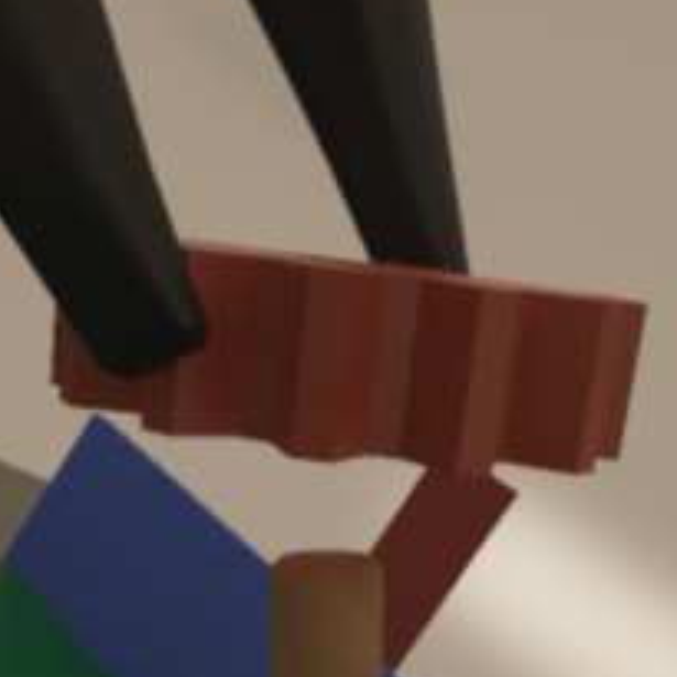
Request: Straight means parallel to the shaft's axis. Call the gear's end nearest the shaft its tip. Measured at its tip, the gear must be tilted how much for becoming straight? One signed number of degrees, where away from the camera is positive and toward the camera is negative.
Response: -3°

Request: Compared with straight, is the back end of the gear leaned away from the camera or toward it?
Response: Toward the camera

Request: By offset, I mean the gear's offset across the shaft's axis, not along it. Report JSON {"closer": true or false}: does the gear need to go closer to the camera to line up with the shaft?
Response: {"closer": false}

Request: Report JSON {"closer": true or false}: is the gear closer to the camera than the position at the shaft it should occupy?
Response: {"closer": true}

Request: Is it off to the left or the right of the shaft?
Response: right

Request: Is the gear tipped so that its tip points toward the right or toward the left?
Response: Its tip points toward the left.

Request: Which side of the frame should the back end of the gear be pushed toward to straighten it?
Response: Left
